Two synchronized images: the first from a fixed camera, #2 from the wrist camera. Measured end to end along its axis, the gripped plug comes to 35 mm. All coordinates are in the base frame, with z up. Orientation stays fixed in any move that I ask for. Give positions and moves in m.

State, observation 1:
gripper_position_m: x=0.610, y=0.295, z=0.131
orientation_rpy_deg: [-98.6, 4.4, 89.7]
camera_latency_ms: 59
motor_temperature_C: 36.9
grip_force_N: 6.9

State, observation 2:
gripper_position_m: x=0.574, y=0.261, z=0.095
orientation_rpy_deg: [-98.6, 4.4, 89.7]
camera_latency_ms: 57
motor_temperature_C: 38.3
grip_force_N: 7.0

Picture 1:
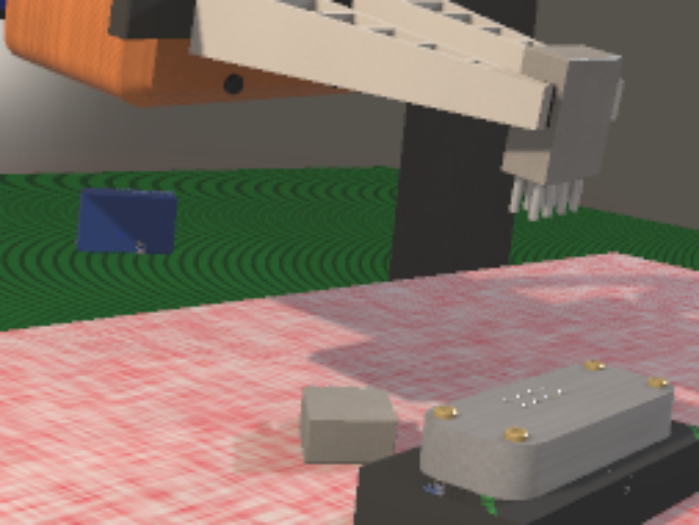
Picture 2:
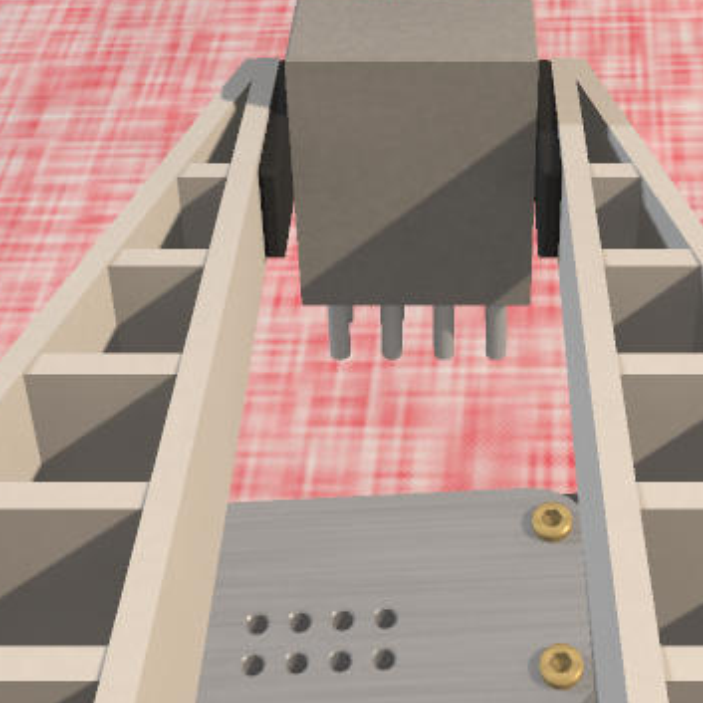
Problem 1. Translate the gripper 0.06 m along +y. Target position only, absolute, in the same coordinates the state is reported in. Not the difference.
x=0.574, y=0.321, z=0.095

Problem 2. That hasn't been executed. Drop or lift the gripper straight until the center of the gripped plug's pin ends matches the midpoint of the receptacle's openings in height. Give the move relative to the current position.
x=0.000, y=0.000, z=-0.046

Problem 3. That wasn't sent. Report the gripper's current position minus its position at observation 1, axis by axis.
x=-0.036, y=-0.034, z=-0.036

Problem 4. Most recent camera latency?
57 ms
